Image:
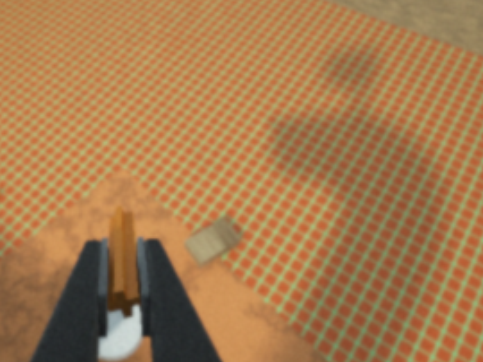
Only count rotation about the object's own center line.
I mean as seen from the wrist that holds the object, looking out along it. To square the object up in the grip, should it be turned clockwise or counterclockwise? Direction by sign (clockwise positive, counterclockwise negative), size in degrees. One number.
+17

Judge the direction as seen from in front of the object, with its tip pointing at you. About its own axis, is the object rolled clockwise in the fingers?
yes

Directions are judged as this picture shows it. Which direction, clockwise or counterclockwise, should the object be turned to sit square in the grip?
clockwise

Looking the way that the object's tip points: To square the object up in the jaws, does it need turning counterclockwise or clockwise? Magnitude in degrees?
17° clockwise
